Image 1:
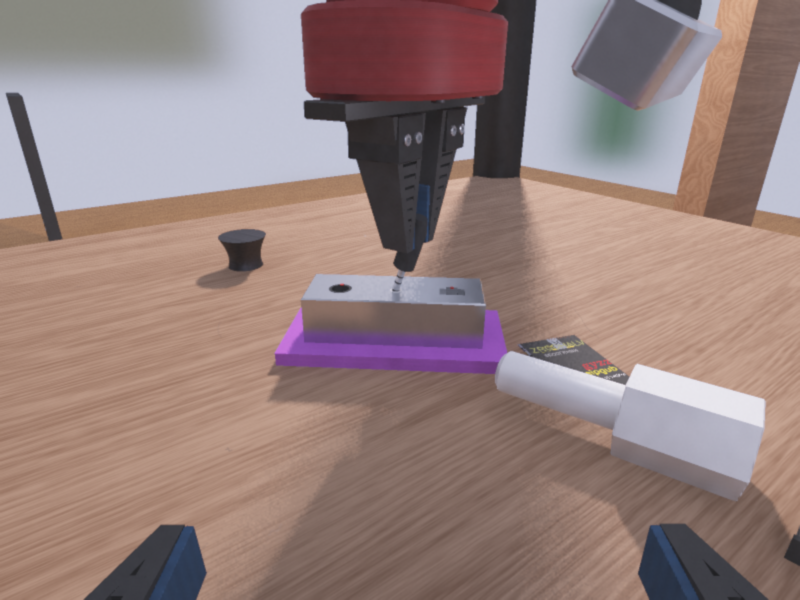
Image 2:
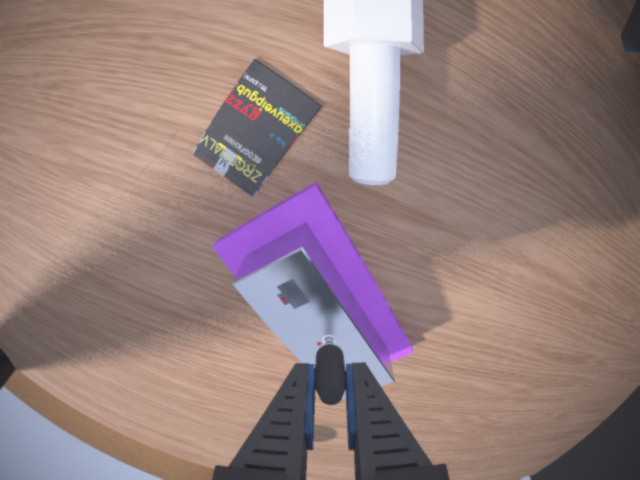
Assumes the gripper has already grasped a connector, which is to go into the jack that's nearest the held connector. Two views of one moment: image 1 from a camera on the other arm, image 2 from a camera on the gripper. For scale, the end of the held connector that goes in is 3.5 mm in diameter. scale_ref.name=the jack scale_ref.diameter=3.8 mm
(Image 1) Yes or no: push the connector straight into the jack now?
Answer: No. Tilt the connector's rear end 16 deg left and 12 deg away from the camera, pivoting on its tip. Then push it straight in.
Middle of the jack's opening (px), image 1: (395, 290)
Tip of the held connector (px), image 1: (395, 289)
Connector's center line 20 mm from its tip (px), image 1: (407, 255)
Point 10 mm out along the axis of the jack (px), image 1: (395, 271)
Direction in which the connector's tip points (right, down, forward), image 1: [-0.28, 0.78, 0.56]
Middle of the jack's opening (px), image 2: (329, 339)
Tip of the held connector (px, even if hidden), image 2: (329, 340)
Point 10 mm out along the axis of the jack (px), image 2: (329, 357)
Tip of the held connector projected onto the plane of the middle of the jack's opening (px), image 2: (329, 339)
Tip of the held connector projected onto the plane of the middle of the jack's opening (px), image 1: (395, 290)
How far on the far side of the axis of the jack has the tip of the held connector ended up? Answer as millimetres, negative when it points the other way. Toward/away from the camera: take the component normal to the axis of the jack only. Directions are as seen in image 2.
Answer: 0
